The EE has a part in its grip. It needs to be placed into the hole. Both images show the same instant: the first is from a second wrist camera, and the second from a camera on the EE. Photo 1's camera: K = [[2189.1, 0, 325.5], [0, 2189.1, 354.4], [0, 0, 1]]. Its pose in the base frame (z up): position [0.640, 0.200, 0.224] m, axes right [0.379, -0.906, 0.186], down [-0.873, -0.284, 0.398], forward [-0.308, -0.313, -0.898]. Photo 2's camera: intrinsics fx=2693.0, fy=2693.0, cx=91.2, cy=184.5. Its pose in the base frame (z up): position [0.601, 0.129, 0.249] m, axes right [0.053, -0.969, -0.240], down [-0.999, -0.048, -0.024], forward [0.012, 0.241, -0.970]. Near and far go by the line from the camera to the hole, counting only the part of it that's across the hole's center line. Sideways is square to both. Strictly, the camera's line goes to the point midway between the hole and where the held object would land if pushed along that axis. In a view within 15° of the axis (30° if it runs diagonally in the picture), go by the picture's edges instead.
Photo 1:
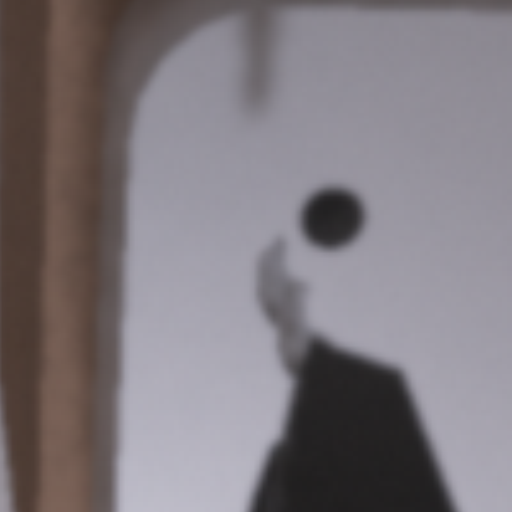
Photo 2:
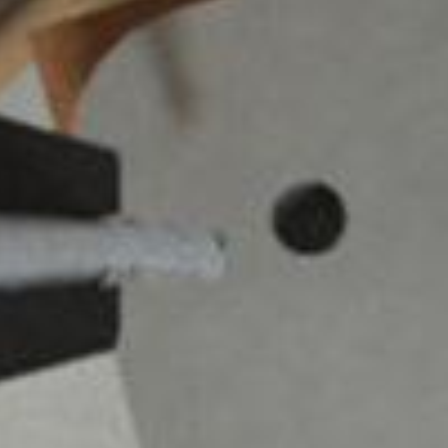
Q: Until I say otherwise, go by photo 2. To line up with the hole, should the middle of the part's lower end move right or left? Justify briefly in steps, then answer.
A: Leading end at x=210, y=251, hole at x=308, y=218
Gap along the axis ≈ 6.1 mm
Pushed straight in, it lands at x=229, y=251
Its miss has a component of 78.8 px left
Scale that way ≈ 16.1 px/mm
Offset = 78.8 / 16.1 = 4.9 mm
Final answer: Right

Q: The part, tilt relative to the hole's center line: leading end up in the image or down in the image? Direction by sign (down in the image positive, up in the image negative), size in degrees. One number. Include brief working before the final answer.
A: Leading end at x=210, y=251
30 mm back along its center line: x=74, y=249
If it were straight, that would be at x=88, y=251
The difference has a component of 1.3 px up in the image
At about 20.63 px/mm, that's 1.3 / 20.63 = 0.1 mm
Its back end leans asin(0.1 / 30) = 0° that way
Final answer: 0

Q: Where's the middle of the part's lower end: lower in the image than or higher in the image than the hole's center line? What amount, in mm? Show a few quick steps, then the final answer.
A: Leading end at x=210, y=251, hole at x=308, y=218
Gap along the axis ≈ 6.1 mm
Pushed straight in, it lands at x=229, y=251
Its miss has a component of 32.9 px down in the image
Scale that way ≈ 16.33 px/mm
Offset = 32.9 / 16.33 = 2.0 mm
Final answer: Lower, 2.0 mm

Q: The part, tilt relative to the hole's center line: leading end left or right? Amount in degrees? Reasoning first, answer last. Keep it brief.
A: Leading end at x=210, y=251
30 mm back along its center line: x=74, y=249
If it were straight, that would be at x=88, y=251
The difference has a component of 13.6 px left
At about 20.0 px/mm, that's 13.6 / 20.0 = 0.7 mm
Its back end leans asin(0.7 / 30) = 1° that way, so its leading end points right
Final answer: Right, 1 degree
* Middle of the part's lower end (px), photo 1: x=270, y=259
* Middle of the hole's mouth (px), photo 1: x=332, y=218
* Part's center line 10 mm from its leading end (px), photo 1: x=294, y=316
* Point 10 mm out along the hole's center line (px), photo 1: x=361, y=271
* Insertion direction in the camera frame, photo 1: [-0.19, -0.40, 0.90]
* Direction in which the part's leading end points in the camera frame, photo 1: [-0.17, -0.39, 0.91]
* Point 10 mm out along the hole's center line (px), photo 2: x=280, y=215
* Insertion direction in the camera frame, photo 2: [0.24, 0.02, 0.97]
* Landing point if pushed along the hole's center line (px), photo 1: x=256, y=227
